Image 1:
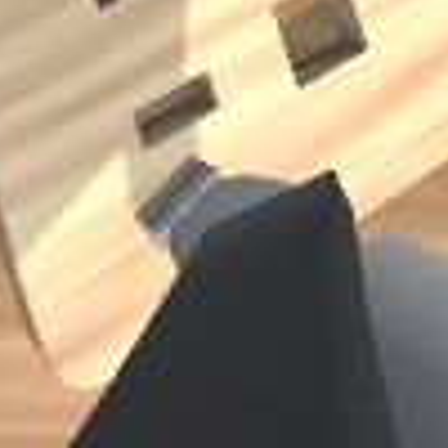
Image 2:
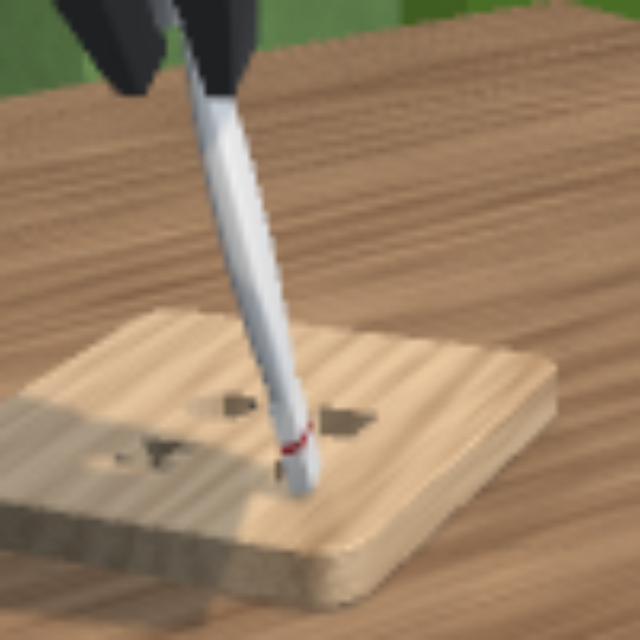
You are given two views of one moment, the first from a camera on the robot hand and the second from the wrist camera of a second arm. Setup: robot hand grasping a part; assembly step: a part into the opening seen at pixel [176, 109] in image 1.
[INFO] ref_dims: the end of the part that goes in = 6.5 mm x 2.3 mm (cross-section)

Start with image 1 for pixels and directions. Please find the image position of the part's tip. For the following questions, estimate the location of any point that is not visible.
(170, 196)

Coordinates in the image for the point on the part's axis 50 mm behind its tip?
(369, 321)

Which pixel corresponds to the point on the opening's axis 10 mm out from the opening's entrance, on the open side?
(219, 137)

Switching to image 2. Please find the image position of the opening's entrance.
(272, 471)

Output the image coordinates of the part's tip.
(307, 482)

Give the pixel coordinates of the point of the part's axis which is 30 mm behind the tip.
(238, 211)

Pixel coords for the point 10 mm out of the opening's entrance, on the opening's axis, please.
(267, 383)

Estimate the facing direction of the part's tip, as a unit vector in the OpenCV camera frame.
[0.19, 0.91, 0.36]

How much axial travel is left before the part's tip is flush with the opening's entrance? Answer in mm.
0.9 mm

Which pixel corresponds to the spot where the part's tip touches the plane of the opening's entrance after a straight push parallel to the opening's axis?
(307, 490)

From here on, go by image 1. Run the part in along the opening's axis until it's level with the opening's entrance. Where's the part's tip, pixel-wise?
(166, 193)

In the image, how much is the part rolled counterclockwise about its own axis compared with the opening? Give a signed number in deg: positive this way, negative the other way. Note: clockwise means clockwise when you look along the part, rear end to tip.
18

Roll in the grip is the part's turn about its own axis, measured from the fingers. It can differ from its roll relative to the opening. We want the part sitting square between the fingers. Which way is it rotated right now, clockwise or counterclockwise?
Right now it's rotated counterclockwise, by 12°.

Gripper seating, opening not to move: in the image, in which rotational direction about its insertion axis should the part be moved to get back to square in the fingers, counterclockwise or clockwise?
Clockwise

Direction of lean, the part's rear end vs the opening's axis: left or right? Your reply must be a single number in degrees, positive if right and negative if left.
-7

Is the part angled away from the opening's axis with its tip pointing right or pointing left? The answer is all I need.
right

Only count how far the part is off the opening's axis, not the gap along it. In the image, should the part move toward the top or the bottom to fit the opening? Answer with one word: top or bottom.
top

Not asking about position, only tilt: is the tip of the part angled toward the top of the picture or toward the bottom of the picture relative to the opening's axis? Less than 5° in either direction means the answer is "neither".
down

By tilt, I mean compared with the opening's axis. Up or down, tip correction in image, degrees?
Up 8°

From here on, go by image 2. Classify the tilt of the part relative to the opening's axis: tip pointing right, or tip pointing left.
right

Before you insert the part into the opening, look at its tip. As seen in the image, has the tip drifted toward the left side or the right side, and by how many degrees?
The right side, 11 degrees
